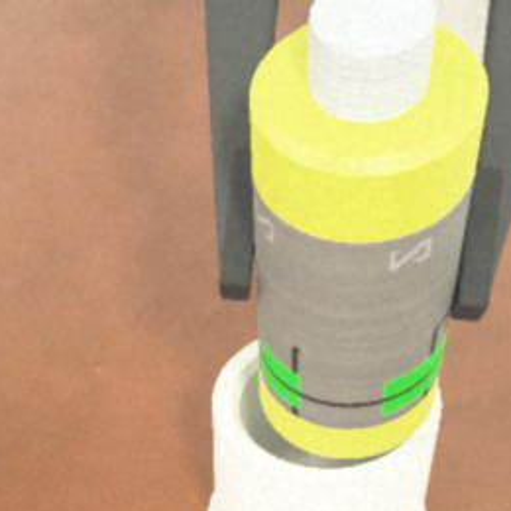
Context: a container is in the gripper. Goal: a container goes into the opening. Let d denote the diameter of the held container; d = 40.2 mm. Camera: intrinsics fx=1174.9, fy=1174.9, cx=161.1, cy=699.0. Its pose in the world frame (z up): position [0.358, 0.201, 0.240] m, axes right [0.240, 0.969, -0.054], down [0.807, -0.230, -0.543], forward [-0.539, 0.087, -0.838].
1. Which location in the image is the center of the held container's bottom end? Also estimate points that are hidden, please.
(346, 391)
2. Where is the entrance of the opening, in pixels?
(326, 399)
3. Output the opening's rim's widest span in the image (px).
175 px
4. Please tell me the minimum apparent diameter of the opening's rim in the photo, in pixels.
121 px
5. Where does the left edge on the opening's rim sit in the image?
(239, 394)
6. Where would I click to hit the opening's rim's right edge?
(414, 404)
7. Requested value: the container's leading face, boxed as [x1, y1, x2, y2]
[269, 331, 425, 455]
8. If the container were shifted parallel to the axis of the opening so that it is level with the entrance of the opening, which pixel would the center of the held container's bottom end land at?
(345, 404)
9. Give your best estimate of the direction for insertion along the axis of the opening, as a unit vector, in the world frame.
[0.00, 0.00, -1.00]
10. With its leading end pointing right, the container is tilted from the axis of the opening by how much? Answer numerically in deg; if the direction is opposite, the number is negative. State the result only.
1
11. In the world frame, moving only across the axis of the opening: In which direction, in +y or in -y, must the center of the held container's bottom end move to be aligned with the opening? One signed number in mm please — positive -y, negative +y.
3.8
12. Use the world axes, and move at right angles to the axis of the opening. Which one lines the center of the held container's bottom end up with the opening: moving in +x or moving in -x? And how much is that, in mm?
-x, 3.0 mm
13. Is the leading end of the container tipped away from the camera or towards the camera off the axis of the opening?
Away
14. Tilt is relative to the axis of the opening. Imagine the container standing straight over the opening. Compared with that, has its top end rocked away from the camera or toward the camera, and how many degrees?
Toward the camera, 9 degrees.
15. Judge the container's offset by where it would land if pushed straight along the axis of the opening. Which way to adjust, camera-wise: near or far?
Far.
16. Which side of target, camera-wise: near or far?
Near.
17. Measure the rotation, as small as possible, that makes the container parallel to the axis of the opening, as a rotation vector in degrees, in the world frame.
[-5, -8, 0]
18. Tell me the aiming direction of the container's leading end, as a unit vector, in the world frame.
[-0.13, 0.08, -0.99]
